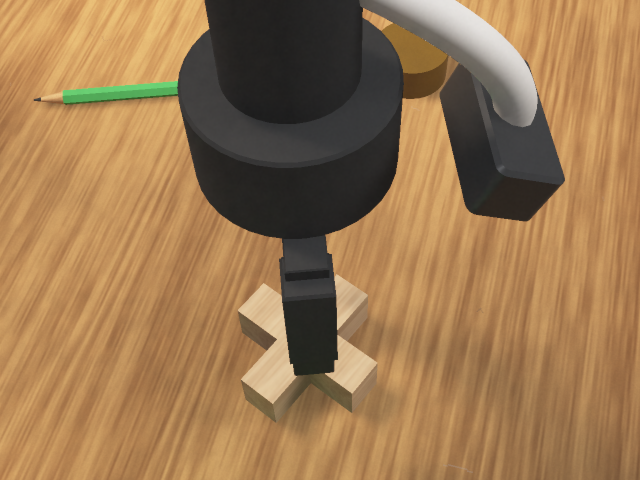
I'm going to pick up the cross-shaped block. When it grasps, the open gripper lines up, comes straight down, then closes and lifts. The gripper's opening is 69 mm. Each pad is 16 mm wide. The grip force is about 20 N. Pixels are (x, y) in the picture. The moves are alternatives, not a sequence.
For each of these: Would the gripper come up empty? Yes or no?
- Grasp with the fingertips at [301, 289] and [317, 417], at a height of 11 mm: No
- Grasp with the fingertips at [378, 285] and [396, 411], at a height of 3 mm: Yes
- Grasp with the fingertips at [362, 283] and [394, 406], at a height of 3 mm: Yes
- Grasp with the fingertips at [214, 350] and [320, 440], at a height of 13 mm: No
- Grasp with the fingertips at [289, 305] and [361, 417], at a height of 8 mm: Yes
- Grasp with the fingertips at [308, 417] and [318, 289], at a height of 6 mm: No
